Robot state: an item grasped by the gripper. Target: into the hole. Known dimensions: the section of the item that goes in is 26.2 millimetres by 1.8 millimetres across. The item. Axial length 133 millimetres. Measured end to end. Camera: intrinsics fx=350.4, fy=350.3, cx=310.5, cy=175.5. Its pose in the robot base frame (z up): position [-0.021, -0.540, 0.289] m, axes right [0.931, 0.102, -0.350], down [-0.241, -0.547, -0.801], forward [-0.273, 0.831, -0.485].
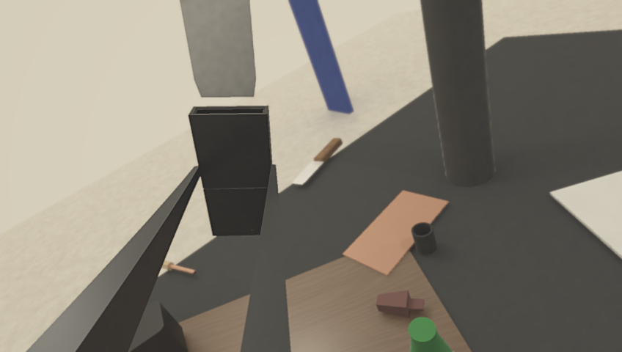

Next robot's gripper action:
It's lined up and straight, so push it straight in.

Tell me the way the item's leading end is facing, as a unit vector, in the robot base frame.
[-0.36, 0.00, -0.93]

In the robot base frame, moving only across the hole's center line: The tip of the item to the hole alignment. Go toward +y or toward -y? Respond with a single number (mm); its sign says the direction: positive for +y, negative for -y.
0.0

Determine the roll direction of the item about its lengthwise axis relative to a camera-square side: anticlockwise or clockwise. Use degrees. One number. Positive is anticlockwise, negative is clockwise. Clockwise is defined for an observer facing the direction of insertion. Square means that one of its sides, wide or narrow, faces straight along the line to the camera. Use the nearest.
-11.3

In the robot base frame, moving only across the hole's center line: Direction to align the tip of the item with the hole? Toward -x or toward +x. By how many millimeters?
0.0 mm

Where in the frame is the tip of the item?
(227, 97)

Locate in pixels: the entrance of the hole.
(229, 110)

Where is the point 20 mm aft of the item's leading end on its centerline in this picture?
(221, 50)

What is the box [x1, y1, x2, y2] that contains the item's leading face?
[201, 96, 253, 97]

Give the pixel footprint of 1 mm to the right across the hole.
2.3

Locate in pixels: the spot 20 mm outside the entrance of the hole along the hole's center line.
(223, 65)

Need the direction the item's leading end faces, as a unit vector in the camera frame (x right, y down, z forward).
[0.00, 0.83, 0.55]

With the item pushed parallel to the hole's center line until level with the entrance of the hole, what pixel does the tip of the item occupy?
(229, 110)
